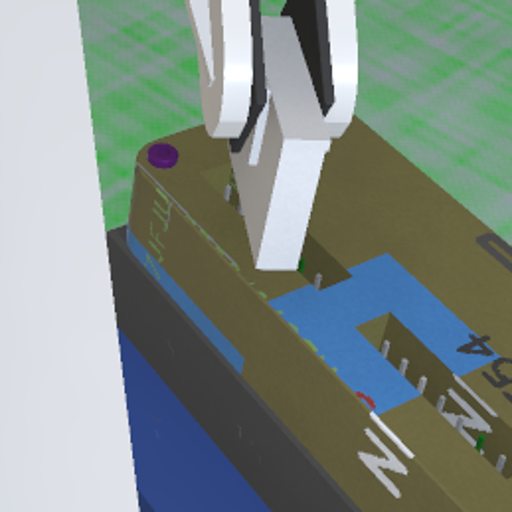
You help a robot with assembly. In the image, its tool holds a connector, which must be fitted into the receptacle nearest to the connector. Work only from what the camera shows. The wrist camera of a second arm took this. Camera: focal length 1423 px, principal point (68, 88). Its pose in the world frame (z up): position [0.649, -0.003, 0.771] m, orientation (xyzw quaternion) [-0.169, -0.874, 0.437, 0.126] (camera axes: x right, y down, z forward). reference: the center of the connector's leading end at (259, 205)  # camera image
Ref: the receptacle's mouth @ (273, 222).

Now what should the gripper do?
Twist the connector 28° counterclockwise, as seen from its tail end. Shift the connector 2.8 mm right and 2.6 mm to the near side. Then guide it straight in.

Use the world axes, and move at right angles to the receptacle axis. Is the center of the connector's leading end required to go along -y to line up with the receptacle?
no

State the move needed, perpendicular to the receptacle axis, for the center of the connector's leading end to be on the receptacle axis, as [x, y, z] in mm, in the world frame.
[-0.7, 3.7, 0.0]

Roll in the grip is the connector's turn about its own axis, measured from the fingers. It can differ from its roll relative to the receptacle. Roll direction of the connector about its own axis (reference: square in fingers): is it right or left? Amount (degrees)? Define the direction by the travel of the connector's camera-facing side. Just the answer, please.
0°

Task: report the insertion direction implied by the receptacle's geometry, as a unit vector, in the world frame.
[0.00, 0.00, -1.00]
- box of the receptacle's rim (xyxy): [199, 161, 353, 291]
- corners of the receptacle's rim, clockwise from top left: (199, 172), (233, 161), (353, 276), (318, 291)
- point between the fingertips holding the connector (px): (280, 129)
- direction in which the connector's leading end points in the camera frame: [-0.08, 0.81, 0.58]
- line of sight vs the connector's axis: 51°
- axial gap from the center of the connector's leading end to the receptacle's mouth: 1.0 mm
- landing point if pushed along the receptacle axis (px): (259, 209)
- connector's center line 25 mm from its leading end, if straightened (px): (283, 87)
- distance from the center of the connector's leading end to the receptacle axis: 3.8 mm
